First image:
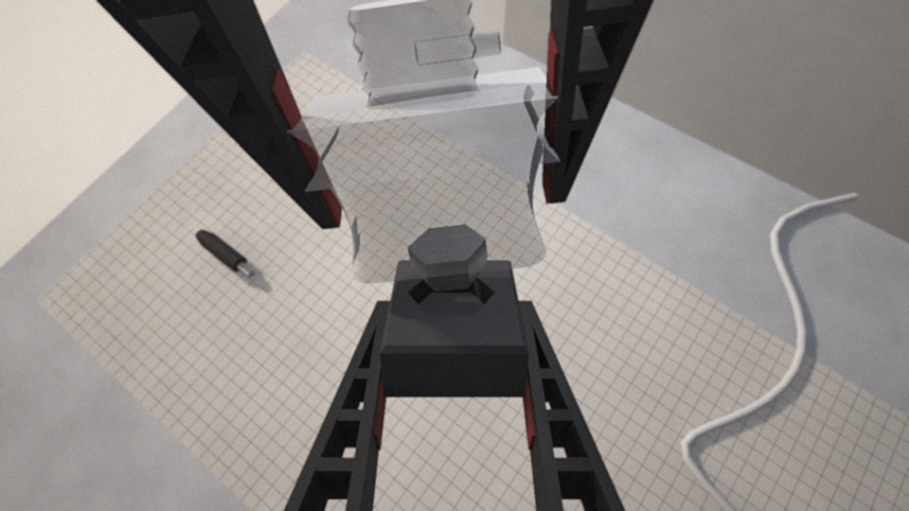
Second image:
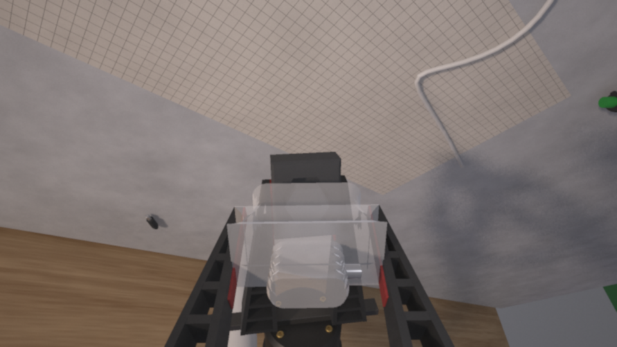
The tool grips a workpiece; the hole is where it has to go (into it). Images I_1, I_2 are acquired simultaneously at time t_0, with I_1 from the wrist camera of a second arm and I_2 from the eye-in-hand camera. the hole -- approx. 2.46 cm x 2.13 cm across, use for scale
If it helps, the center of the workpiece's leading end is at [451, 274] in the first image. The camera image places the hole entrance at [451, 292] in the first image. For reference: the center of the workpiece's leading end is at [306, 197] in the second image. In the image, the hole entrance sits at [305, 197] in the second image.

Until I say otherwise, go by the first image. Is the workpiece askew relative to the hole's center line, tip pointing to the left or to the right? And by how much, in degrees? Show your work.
Tip at [451, 274]
50 mm back along its center line: [422, 93]
If it were straight, that would be at [450, 88]
The difference has a component of 27.7 px to the left
At about 4.42 px/mm, that's 27.7 / 4.42 = 6.3 mm
Its rear end leans asin(6.3 / 50) = 7° that way, so its tip points to the right
So: 7° right
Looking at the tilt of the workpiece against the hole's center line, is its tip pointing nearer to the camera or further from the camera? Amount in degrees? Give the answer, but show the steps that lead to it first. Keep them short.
If it were straight, the workpiece would be seen about 58° from end-on
It's seen about 55° from end-on
Its rear end leans 58 - 55 = 3° nearer to the camera, so its tip points further from the camera
So: 3° further
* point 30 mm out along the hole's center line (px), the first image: [450, 193]
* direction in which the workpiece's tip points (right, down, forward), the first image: [0.12, 0.83, 0.54]
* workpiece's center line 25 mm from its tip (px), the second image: [307, 222]
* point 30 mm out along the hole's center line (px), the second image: [314, 223]
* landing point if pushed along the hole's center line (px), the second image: [305, 193]
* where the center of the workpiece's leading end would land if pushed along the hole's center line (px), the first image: [451, 288]
